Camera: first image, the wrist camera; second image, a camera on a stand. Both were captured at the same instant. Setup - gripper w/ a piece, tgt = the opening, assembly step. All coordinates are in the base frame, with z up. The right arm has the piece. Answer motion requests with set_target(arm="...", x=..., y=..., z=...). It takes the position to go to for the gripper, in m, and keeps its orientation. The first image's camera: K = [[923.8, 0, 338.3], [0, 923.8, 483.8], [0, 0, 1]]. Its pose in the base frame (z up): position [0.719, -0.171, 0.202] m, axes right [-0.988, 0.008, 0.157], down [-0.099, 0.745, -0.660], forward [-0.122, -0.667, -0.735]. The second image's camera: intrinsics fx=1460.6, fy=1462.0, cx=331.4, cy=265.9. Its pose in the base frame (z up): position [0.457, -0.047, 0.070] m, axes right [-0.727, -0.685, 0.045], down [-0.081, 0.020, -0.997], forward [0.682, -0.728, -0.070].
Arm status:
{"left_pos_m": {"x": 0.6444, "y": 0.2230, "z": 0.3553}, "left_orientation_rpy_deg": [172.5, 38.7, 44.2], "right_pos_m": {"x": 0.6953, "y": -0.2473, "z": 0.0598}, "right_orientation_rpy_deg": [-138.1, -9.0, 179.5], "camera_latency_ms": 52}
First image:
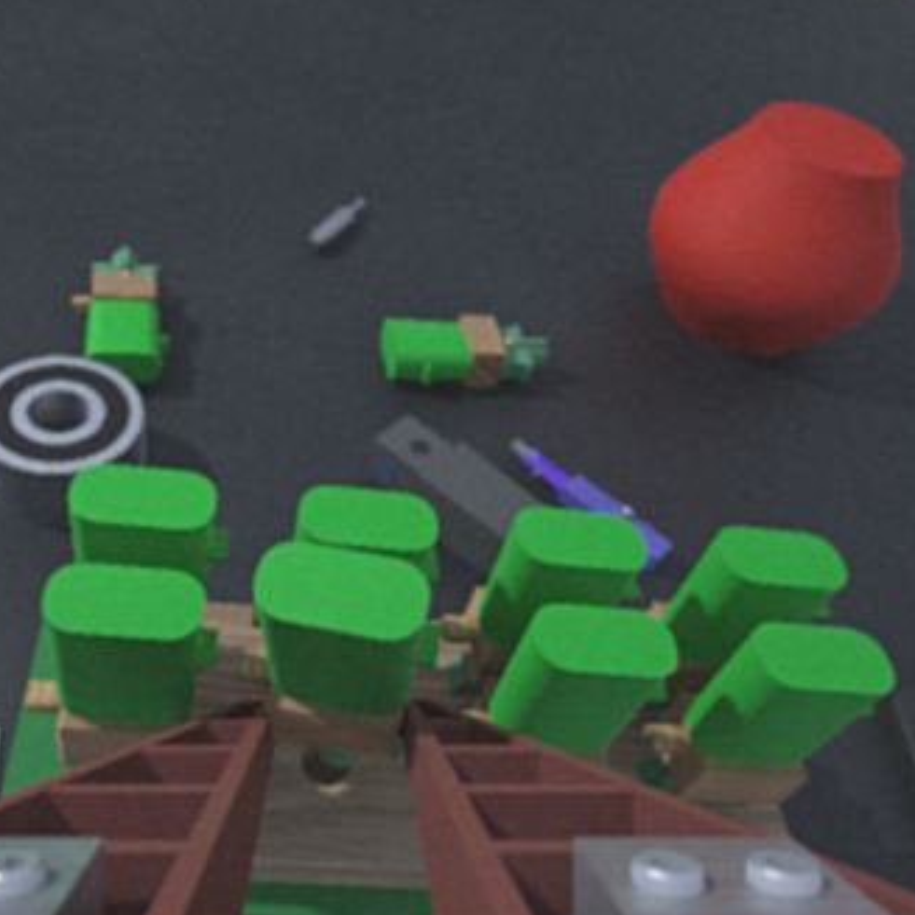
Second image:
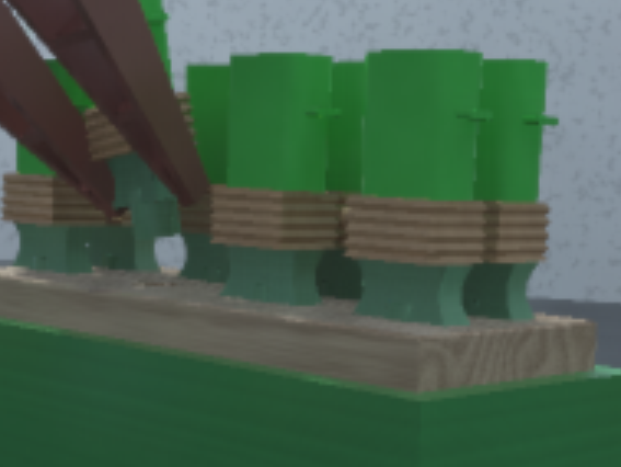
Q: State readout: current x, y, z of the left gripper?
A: {"x": 0.6444, "y": 0.2230, "z": 0.3553}
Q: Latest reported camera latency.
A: 52 ms
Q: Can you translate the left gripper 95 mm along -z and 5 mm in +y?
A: set_target(arm="left", x=0.6444, y=0.2280, z=0.2603)
